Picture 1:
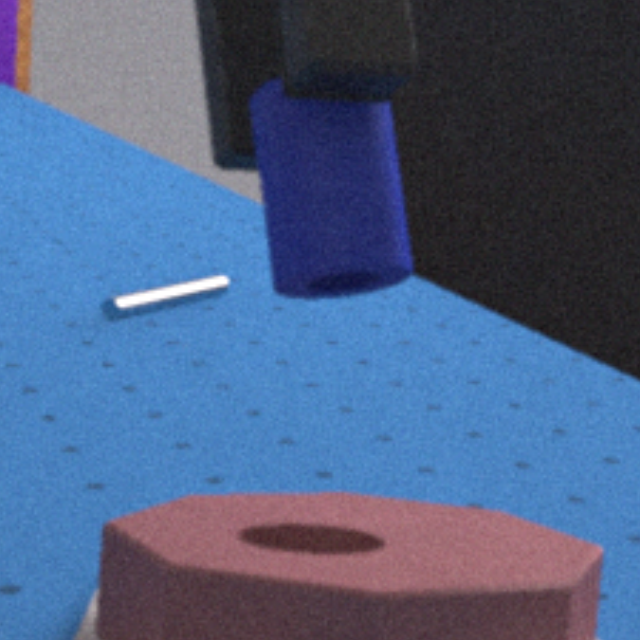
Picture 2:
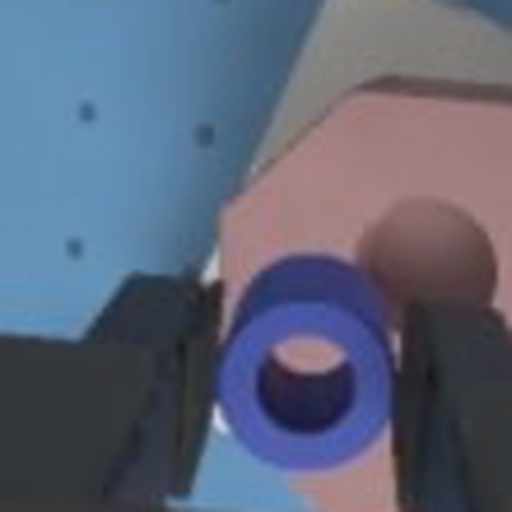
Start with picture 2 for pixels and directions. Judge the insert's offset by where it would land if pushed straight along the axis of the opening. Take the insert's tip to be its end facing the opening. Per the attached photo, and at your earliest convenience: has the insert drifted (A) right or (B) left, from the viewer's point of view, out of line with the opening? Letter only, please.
B
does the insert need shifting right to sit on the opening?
yes
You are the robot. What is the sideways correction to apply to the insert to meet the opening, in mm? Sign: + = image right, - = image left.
+4.7 mm
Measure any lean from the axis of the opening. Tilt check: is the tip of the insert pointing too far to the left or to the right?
left
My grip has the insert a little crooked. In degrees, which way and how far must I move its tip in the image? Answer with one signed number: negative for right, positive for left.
-18°
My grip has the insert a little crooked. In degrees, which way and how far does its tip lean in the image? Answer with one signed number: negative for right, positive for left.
18°
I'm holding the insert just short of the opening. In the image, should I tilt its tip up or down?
Up
